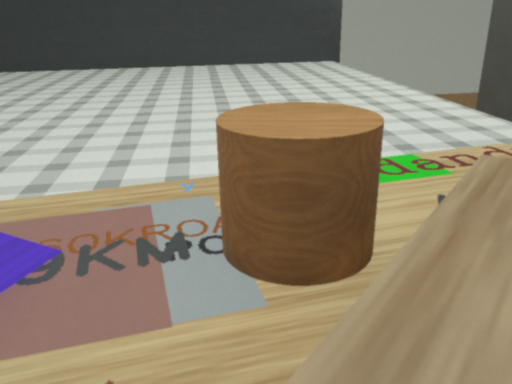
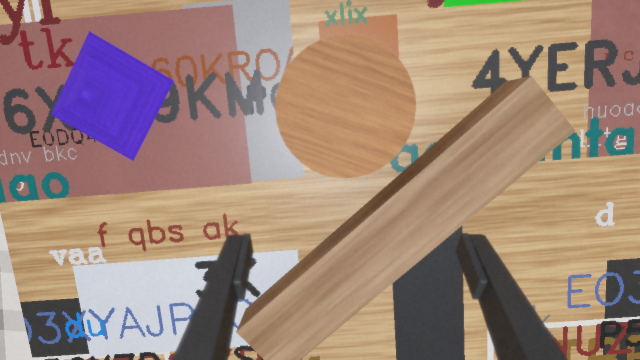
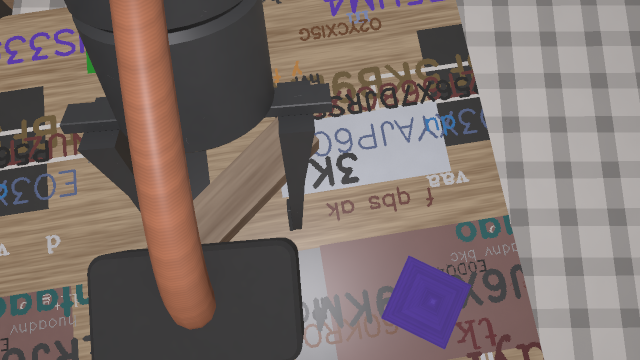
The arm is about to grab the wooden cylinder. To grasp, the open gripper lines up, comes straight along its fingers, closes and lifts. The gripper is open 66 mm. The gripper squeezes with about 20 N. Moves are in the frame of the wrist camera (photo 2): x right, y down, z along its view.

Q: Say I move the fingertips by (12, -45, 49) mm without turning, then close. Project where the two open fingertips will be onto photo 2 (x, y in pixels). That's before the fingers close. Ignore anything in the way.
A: (299, 124) and (445, 123)

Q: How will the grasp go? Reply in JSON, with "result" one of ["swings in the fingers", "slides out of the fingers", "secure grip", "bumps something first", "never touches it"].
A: {"result": "bumps something first"}

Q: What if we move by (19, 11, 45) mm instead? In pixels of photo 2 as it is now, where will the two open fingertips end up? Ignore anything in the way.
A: (313, 249) and (462, 249)

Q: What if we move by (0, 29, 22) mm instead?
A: (262, 309) and (436, 309)
